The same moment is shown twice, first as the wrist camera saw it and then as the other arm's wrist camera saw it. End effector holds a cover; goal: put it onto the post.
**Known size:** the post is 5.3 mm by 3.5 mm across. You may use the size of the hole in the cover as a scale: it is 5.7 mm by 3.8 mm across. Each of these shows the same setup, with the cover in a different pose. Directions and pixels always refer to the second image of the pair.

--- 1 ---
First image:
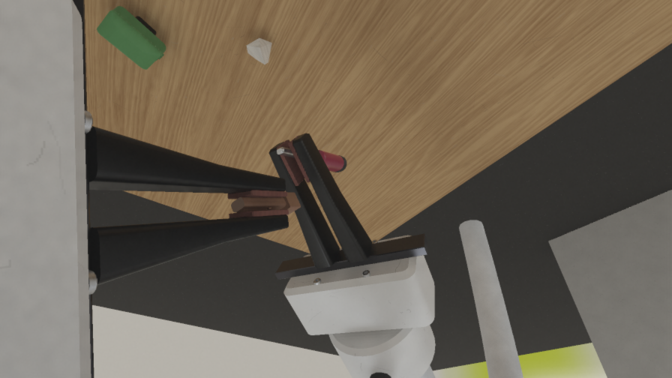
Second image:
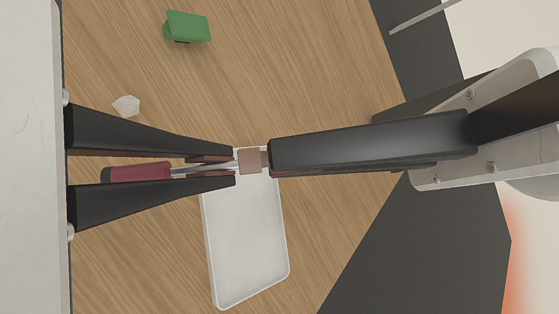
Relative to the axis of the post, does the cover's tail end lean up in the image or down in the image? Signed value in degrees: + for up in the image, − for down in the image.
-1
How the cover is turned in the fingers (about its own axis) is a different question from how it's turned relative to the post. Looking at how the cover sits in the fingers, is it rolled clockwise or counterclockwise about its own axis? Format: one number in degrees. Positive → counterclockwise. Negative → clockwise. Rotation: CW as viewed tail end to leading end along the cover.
22
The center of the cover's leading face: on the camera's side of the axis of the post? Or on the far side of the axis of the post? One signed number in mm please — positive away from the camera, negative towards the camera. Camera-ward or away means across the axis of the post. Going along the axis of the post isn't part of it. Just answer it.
-29.7
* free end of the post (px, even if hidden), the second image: (242, 163)
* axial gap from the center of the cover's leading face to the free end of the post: 0.2 mm

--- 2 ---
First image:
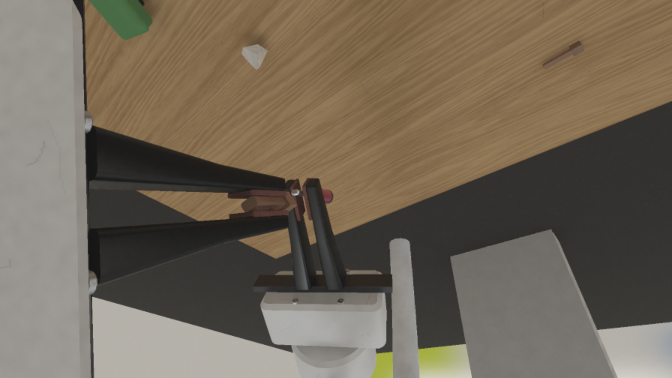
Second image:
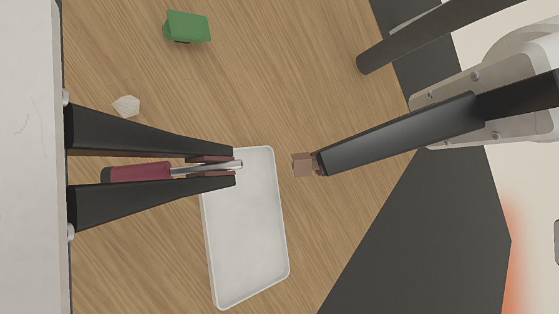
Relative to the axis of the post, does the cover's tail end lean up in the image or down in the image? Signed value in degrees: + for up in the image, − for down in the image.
0
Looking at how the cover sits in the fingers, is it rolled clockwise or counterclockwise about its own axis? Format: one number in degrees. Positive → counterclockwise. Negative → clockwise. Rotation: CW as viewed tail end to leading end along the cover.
29
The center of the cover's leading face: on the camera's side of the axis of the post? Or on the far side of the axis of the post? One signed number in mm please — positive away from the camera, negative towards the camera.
-8.0
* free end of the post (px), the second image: (242, 163)
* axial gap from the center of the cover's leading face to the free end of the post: 26.3 mm
